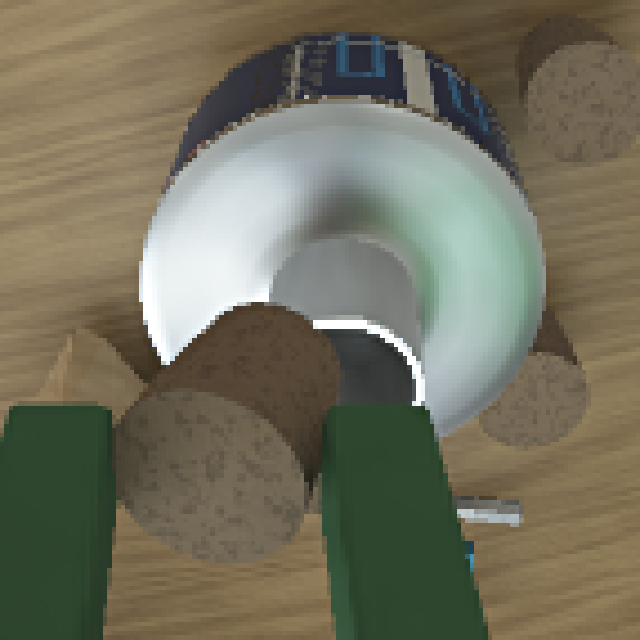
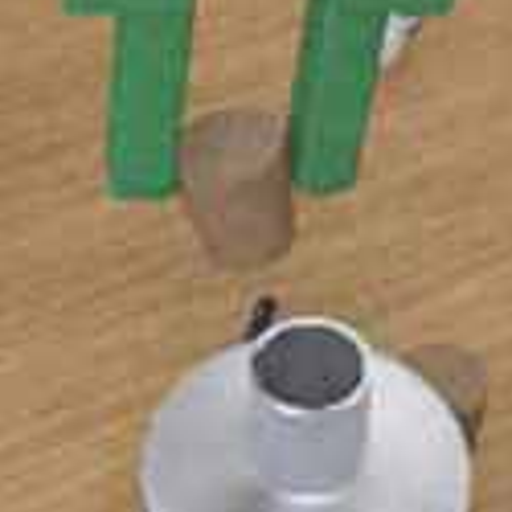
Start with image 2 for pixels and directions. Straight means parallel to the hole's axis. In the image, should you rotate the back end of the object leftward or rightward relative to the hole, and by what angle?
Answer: Rightward, 12°

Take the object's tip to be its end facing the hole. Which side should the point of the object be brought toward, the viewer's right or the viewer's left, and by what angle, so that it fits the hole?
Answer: The viewer's left, 12°

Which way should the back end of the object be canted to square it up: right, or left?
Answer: It should be canted right.

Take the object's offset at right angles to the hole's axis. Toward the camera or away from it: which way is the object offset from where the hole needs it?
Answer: Away

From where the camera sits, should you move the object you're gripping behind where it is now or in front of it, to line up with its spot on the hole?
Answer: In front

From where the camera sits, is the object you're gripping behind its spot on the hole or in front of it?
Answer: Behind

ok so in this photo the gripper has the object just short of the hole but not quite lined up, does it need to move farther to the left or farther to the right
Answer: farther to the right

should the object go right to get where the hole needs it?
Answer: yes

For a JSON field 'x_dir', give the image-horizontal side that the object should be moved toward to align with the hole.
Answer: right
